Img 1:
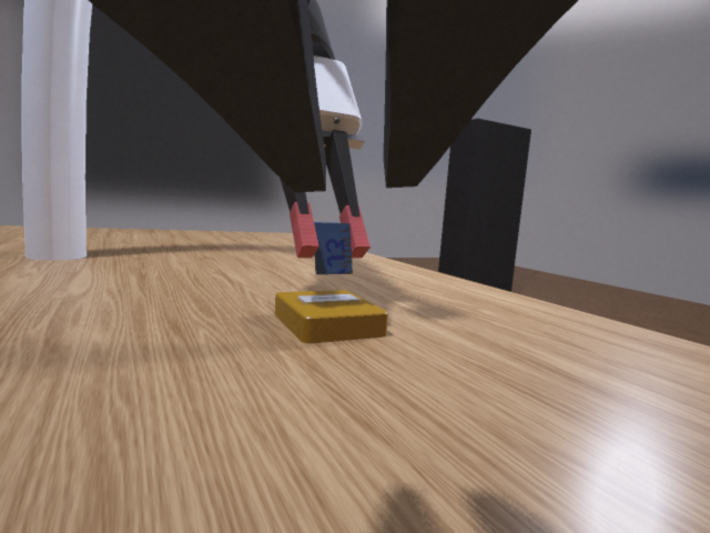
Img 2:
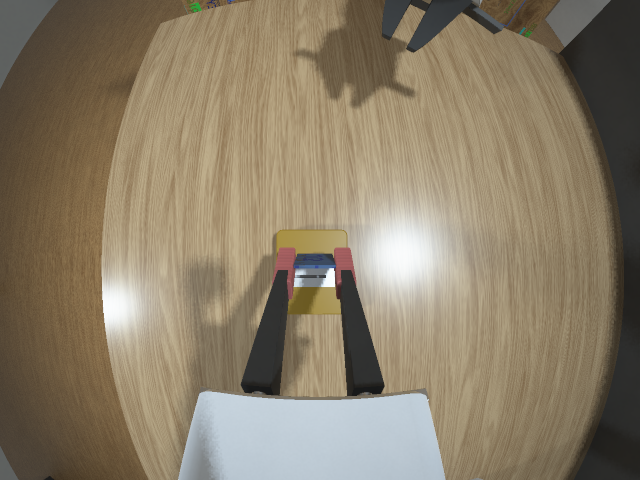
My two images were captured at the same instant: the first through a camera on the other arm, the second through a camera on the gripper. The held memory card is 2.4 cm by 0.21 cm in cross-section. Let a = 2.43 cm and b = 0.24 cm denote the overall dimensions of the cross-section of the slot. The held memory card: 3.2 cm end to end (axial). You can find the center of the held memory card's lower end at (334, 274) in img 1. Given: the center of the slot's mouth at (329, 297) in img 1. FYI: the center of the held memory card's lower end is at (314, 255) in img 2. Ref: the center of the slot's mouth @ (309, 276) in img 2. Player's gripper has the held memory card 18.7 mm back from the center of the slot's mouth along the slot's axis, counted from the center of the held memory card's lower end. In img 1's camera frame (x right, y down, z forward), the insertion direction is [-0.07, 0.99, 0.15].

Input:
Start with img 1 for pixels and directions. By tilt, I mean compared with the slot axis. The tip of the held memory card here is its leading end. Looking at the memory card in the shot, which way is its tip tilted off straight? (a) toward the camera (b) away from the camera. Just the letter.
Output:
a
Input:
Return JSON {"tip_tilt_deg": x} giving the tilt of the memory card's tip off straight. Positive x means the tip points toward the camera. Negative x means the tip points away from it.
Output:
{"tip_tilt_deg": 13}
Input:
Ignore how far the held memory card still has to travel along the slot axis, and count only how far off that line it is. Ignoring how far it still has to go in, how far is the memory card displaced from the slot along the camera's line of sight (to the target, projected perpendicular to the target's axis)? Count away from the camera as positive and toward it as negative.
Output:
-15.7 mm
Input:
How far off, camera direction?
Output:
15.7 mm too close to the camera.
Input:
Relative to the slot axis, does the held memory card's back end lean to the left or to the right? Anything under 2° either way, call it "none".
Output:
Left
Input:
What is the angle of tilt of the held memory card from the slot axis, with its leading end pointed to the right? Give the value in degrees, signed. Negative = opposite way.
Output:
6
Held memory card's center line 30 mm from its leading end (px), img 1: (332, 226)
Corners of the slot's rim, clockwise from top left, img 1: (311, 298), (345, 296), (346, 297), (312, 299)
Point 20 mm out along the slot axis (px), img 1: (330, 267)
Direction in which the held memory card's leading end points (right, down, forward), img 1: [0.05, 1.00, -0.07]
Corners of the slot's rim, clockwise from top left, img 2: (293, 274), (326, 274), (326, 278), (293, 277)
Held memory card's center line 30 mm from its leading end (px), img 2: (314, 265)
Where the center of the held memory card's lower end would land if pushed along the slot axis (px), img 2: (315, 256)
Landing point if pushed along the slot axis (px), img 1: (332, 303)
